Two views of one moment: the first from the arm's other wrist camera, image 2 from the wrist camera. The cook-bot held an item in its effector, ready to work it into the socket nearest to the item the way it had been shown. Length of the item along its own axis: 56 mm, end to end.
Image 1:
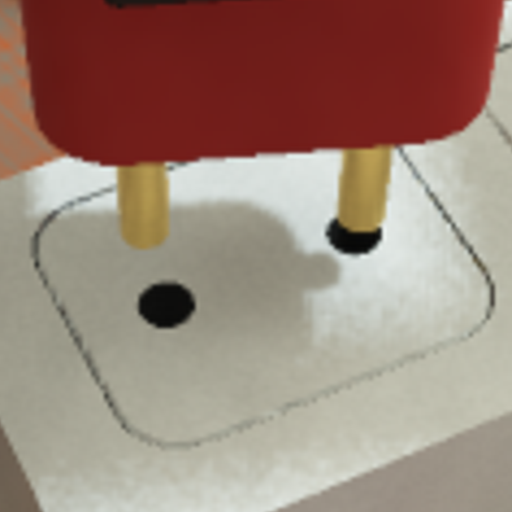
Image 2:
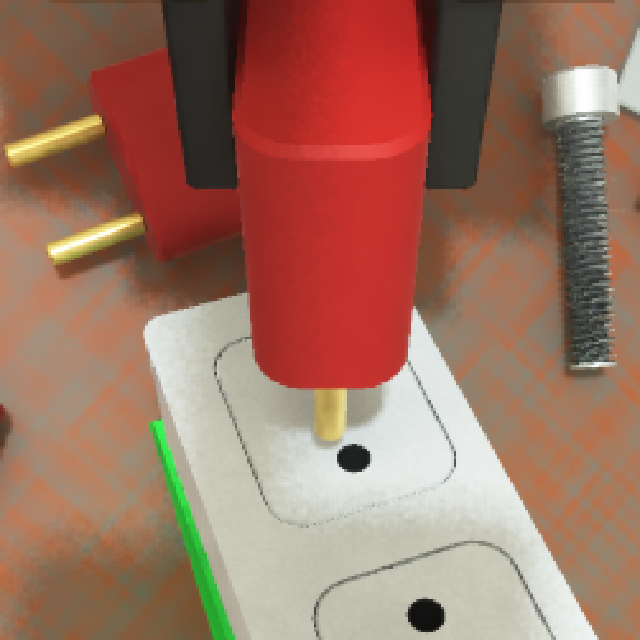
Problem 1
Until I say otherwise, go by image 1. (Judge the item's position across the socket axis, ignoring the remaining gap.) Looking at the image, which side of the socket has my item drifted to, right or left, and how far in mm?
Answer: Left, 1 mm
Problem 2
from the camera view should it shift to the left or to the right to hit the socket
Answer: to the right
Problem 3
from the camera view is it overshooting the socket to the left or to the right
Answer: to the left
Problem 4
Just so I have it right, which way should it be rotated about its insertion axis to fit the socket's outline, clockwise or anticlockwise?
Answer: Anticlockwise
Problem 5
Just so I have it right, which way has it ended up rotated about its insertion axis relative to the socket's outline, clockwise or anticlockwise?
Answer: Clockwise
